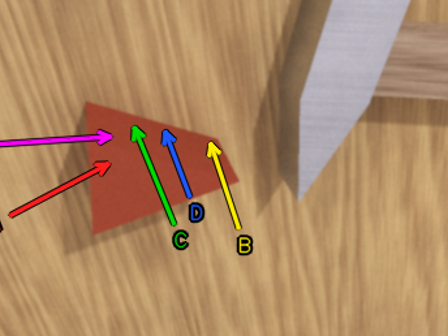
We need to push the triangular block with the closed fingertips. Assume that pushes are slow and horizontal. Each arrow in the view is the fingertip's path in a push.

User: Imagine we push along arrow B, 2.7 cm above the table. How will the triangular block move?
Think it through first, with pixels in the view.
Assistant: The push goes from (238, 227) to (210, 144).
In the view, it goes mostly up.
The center of mass is at (134, 164). Projected to the push's height, it's at (135, 169).
The push's line passes right of the center of mass.
Pushing up, right of the center of mass, turns it counterclockwise.
Answer: It slides, and turns counterclockwise by about 35° (seen from above).
